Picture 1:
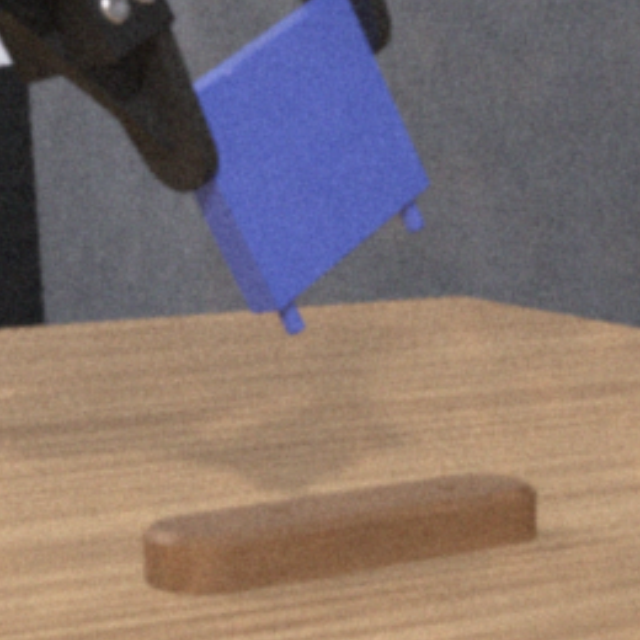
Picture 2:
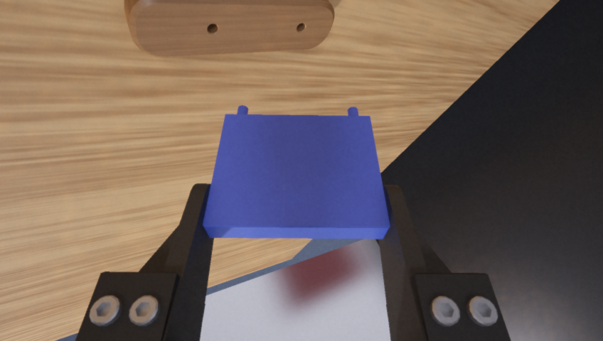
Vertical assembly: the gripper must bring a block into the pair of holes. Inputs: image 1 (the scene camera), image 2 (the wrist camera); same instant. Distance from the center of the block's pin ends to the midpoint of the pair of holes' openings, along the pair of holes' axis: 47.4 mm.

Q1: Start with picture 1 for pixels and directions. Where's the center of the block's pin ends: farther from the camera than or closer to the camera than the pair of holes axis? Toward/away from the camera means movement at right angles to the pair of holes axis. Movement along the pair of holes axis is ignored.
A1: Closer

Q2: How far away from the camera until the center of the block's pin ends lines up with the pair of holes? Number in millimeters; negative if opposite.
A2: 3

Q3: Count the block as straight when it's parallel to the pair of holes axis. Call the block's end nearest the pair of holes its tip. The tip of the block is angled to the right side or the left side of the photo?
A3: It is angled to the right side.

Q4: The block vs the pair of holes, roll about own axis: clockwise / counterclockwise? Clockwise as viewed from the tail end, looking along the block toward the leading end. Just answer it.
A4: Counterclockwise

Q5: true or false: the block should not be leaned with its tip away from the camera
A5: true

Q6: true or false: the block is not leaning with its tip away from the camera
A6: false

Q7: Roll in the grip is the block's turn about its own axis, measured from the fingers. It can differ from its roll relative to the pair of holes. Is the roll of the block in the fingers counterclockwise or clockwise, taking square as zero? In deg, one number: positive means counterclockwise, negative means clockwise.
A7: 0

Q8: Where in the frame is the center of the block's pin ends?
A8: (358, 279)

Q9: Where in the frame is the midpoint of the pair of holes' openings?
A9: (367, 498)

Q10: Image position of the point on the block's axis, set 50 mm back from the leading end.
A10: (255, 60)

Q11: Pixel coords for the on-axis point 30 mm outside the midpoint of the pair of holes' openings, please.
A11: (363, 360)

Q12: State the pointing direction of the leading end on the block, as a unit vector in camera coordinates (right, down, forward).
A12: [0.40, 0.80, 0.44]

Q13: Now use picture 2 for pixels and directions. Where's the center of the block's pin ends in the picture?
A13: (298, 108)

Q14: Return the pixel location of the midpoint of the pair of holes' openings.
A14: (260, 28)

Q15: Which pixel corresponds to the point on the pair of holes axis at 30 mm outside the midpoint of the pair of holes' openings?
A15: (286, 73)

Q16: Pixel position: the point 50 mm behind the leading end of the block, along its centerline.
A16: (296, 225)

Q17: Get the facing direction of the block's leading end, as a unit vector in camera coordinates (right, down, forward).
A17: [0.00, -0.80, 0.60]

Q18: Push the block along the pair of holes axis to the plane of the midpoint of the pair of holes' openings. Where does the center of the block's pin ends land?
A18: (255, 32)

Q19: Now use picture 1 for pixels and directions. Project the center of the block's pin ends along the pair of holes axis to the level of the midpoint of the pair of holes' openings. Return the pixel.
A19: (365, 501)

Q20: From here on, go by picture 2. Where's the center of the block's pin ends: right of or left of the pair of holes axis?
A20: Left
